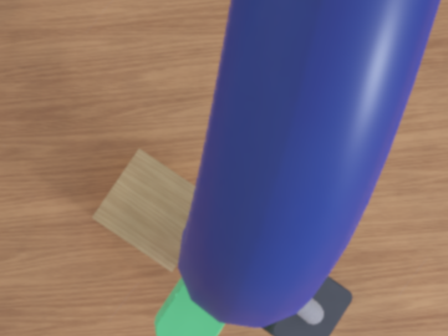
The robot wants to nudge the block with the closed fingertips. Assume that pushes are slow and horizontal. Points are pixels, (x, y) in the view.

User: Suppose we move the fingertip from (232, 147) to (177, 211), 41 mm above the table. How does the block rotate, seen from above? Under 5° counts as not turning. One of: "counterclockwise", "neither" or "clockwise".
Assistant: clockwise
